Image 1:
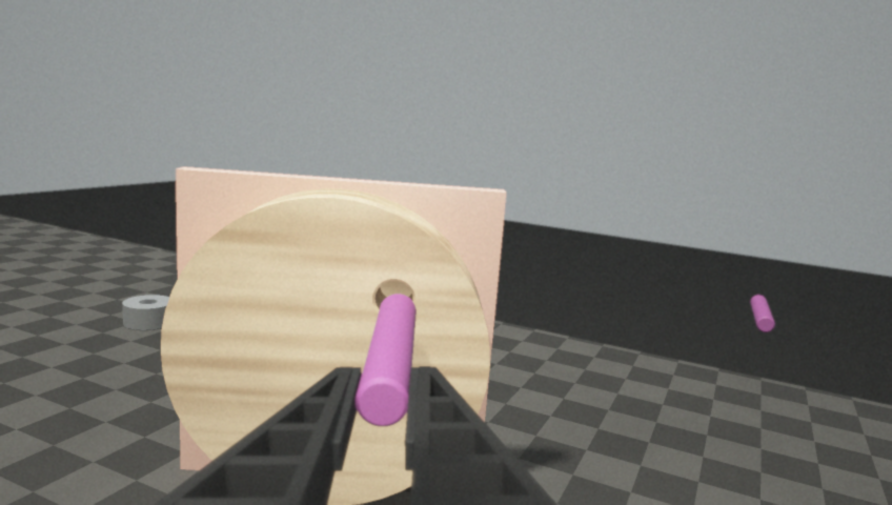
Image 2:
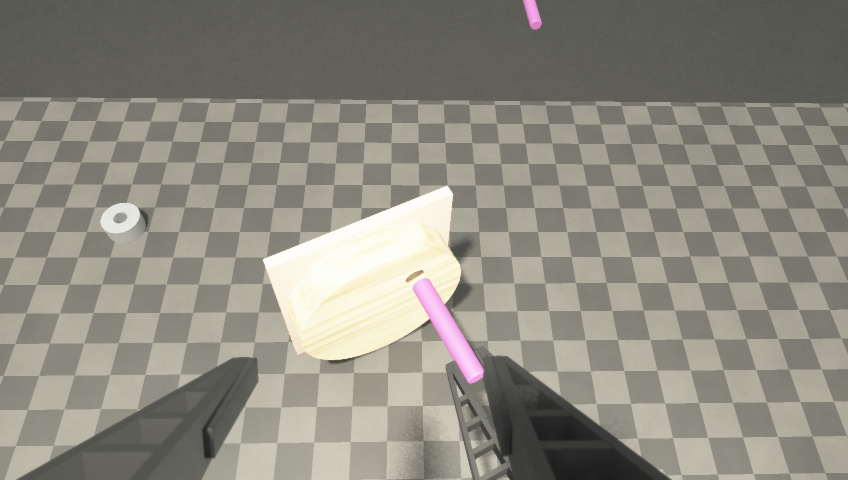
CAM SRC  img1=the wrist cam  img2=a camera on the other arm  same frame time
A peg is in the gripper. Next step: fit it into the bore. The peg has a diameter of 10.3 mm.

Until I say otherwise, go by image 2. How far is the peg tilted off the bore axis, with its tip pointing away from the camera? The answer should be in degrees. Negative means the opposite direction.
0.0

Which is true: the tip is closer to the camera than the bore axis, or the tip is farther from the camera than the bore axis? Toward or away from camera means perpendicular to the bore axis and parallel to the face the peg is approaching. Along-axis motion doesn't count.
Farther
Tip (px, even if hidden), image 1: [398, 310]
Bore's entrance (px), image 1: [394, 299]
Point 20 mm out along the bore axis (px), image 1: [389, 322]
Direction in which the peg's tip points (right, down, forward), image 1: [-0.02, -0.22, 0.98]
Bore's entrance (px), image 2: [415, 277]
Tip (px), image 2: [420, 283]
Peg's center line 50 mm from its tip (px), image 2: [467, 362]
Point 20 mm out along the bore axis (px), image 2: [433, 308]
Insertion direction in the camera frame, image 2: [-0.47, -0.75, 0.47]
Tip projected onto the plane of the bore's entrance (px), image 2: [417, 278]
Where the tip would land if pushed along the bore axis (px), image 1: [398, 307]

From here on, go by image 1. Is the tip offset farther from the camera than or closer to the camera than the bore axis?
Farther

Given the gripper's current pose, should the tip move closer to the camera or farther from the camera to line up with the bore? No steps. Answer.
Closer
